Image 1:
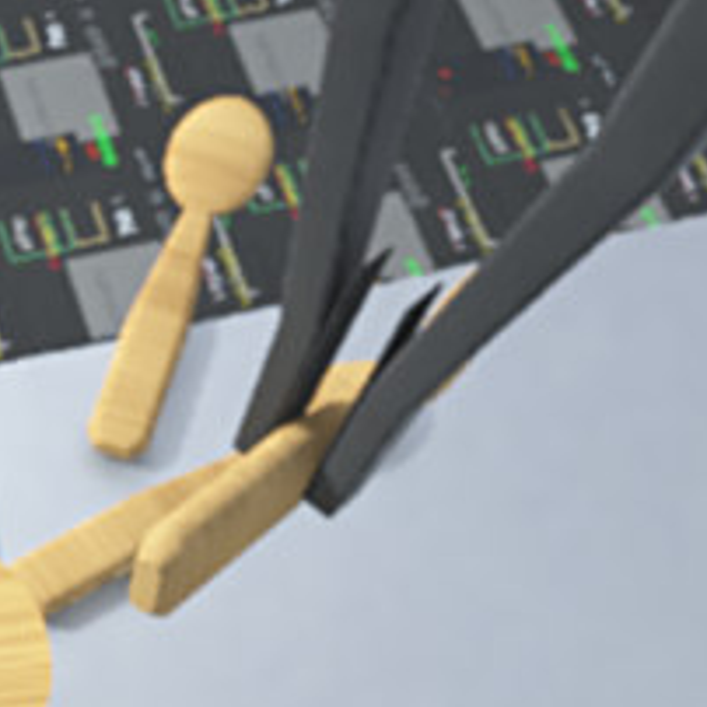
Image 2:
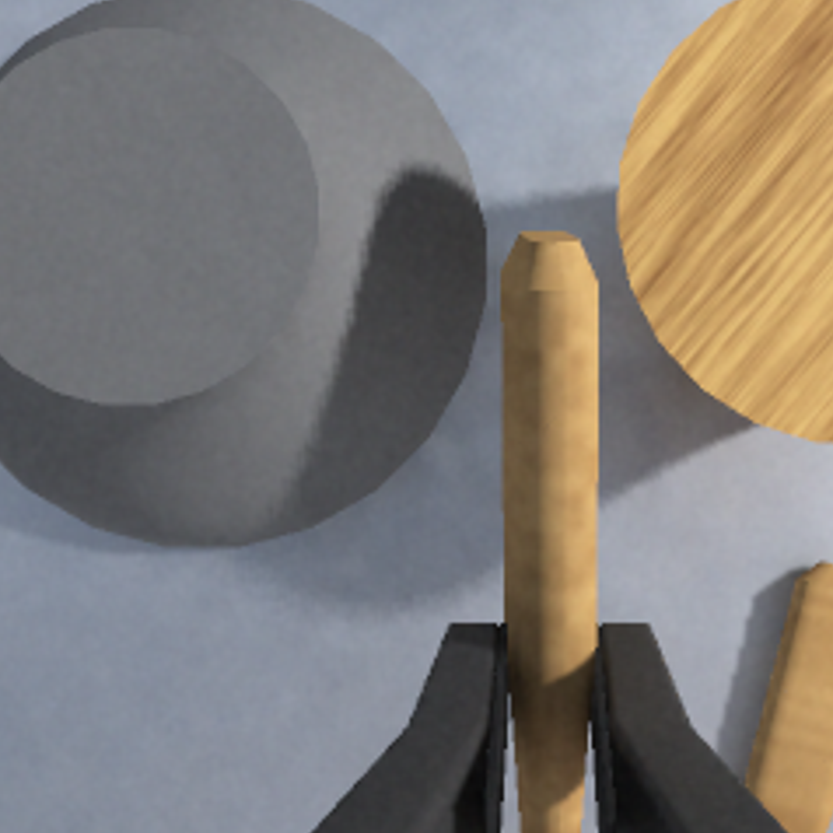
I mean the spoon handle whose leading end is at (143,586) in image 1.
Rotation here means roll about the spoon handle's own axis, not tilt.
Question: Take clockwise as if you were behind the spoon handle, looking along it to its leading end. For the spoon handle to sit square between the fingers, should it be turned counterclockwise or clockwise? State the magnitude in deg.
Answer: counterclockwise, 11 degrees
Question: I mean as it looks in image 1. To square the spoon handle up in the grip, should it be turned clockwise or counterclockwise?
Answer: clockwise
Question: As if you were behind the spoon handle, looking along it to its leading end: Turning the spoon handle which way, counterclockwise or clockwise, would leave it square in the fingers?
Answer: counterclockwise
